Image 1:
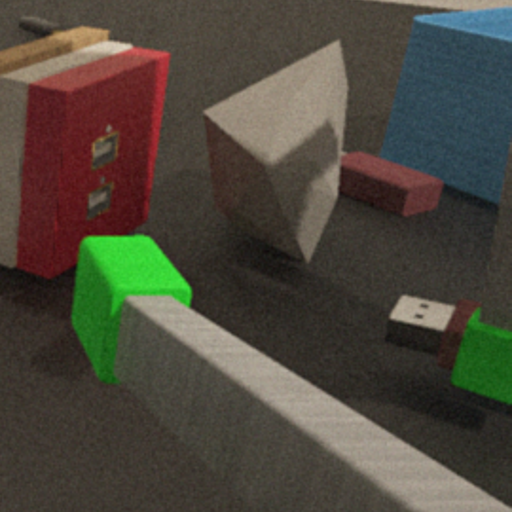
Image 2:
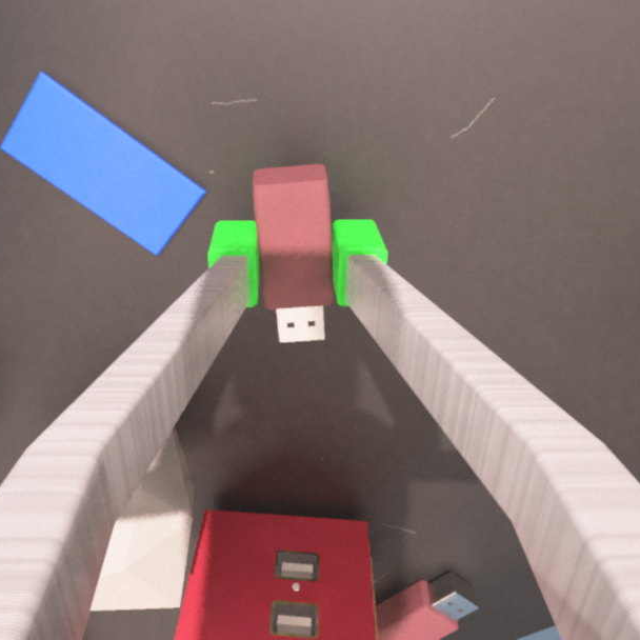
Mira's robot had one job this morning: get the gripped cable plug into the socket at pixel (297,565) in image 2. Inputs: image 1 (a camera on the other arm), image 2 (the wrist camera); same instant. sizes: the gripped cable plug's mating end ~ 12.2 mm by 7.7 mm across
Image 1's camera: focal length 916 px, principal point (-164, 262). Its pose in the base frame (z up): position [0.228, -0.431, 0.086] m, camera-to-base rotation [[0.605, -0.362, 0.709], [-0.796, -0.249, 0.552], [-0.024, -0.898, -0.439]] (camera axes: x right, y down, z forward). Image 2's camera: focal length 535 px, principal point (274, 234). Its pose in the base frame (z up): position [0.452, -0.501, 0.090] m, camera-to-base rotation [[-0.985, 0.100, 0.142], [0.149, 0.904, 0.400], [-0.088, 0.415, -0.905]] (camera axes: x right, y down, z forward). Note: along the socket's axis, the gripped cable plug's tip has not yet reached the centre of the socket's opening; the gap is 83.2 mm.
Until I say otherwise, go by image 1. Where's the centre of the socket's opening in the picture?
(99, 201)
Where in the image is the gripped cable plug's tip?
(393, 318)
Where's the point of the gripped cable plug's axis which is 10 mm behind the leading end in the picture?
(439, 329)
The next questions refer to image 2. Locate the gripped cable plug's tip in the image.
(301, 332)
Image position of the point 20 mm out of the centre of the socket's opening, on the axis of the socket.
(297, 522)
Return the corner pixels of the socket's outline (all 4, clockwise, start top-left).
(278, 552), (316, 555), (316, 579), (276, 576)
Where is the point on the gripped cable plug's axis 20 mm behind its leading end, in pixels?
(296, 268)
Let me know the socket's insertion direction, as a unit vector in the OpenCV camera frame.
[0.01, 0.91, 0.42]
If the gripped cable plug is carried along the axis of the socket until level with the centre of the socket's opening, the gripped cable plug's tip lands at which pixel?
(298, 540)
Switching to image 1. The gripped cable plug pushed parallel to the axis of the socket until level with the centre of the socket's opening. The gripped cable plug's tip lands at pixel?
(96, 227)
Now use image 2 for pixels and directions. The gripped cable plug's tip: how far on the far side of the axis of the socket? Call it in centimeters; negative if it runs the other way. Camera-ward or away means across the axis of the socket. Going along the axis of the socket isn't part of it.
0.87
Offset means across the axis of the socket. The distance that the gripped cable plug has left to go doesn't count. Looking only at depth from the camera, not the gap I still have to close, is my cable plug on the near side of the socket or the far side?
It's on the far side.
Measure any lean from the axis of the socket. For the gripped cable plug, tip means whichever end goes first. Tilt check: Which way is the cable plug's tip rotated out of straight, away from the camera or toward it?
The tip is rotated 3° away from the camera.
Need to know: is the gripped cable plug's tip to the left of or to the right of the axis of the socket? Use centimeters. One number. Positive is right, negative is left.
0.05
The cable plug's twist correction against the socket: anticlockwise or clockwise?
The twist correction is clockwise.
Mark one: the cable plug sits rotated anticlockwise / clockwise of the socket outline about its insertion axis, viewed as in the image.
anticlockwise
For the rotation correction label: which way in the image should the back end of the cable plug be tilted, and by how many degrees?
Right, 4°
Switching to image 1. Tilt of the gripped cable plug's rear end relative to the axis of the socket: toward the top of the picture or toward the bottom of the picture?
Up
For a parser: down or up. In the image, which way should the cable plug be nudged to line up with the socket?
up
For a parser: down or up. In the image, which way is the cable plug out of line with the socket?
down
